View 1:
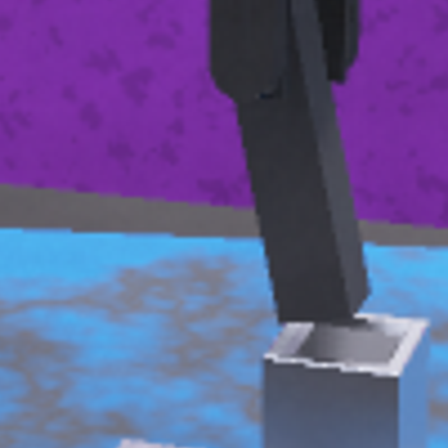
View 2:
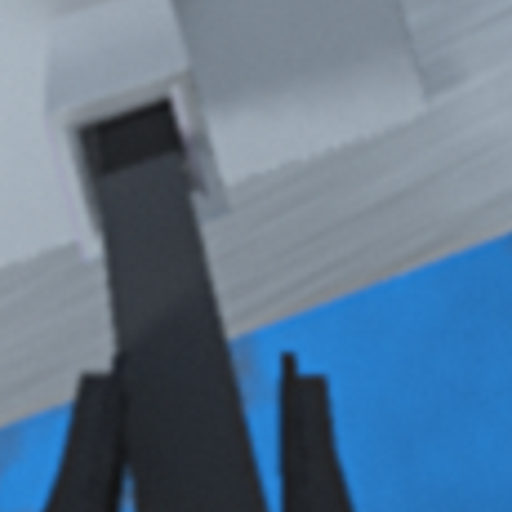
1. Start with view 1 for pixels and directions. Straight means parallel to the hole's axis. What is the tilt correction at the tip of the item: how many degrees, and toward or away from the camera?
3° away from the camera
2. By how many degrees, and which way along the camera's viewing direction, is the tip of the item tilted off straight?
3° toward the camera
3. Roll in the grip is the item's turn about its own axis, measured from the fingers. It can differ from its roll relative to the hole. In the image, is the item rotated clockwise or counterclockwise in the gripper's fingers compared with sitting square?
counterclockwise
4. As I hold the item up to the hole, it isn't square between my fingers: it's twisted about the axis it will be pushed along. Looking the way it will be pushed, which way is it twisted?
Counterclockwise
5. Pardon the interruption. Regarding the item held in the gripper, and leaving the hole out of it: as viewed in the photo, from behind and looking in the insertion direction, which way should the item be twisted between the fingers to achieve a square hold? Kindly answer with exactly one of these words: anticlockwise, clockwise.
clockwise
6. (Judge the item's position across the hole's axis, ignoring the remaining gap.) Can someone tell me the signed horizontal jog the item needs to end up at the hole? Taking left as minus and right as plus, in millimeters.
+4.3 mm
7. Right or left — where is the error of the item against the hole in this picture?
Left
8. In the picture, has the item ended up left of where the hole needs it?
Yes
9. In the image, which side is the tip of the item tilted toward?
Right
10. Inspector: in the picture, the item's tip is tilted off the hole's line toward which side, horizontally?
Right
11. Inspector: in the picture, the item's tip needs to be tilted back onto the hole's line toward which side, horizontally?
Left
